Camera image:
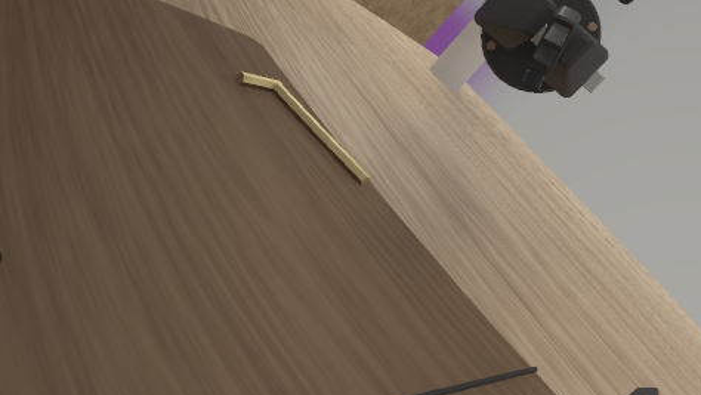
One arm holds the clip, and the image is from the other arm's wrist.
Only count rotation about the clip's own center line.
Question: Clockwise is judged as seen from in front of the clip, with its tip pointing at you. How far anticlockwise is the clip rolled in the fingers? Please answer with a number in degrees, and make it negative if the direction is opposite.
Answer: 16.4
